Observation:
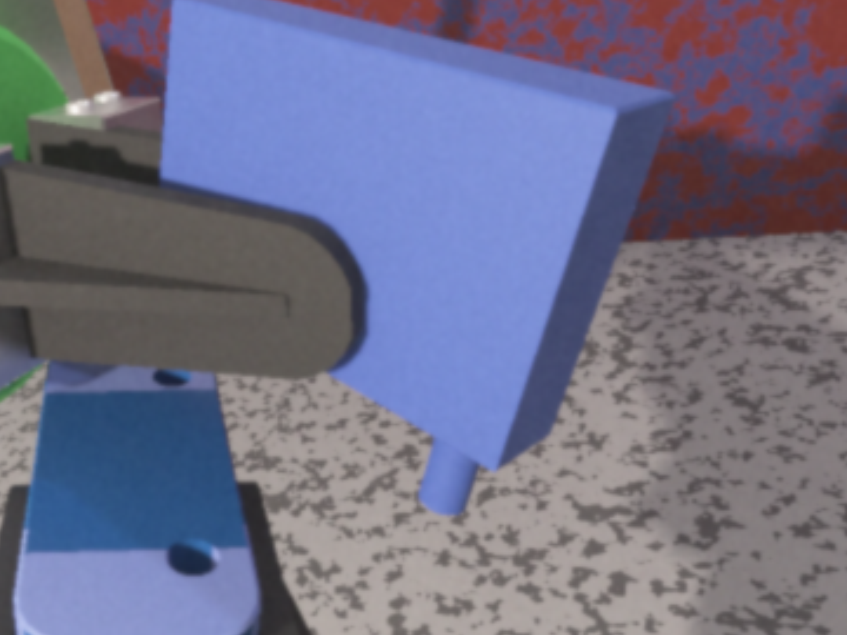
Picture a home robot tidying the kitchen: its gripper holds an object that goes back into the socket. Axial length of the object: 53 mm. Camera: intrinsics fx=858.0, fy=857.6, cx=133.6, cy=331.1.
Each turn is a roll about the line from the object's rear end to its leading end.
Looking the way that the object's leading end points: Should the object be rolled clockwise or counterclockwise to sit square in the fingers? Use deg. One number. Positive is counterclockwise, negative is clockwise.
15.5
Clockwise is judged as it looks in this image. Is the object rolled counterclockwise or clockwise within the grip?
clockwise
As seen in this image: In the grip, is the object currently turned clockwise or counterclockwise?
clockwise
